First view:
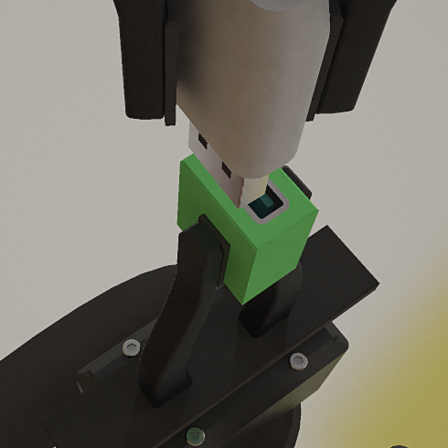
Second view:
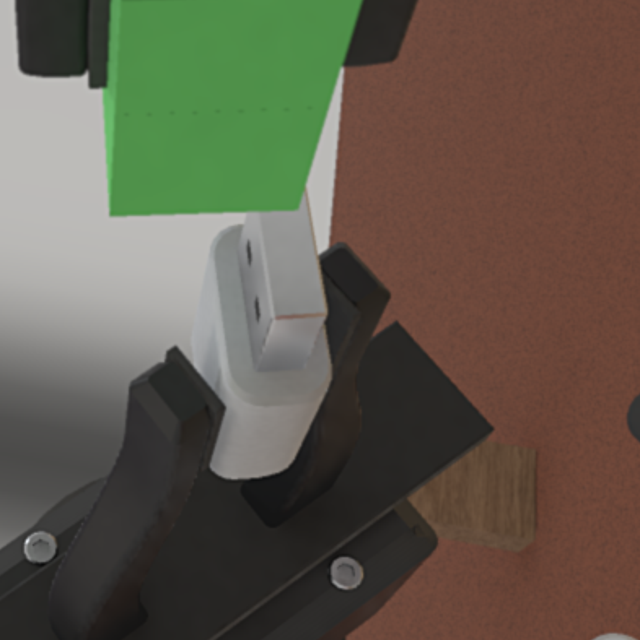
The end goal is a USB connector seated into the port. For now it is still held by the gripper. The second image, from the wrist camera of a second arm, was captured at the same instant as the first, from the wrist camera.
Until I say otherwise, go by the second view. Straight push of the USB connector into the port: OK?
No. Twist the USB connector 2° counterclockwise, as seen from its rear end. Shift the USB connector 9.6 mm left and 0.8 mm farther from the camera. Then push it straight in.

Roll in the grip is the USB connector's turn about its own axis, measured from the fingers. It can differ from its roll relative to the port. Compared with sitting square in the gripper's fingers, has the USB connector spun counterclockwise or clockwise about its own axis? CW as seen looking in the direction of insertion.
counterclockwise
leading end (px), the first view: (225, 169)
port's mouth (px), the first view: (248, 184)
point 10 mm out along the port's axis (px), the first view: (255, 151)
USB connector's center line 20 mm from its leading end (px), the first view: (237, 78)
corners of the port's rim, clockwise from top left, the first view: (213, 164), (236, 150), (284, 204), (260, 220)
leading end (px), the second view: (289, 249)
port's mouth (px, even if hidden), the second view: (191, 91)
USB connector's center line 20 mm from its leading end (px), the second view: (259, 343)
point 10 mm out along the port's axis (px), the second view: (181, 163)
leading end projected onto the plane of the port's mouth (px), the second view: (326, 127)
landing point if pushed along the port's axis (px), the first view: (216, 229)

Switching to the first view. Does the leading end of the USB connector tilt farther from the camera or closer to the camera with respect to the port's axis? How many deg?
1° closer

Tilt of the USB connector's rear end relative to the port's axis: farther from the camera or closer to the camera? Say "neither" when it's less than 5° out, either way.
neither
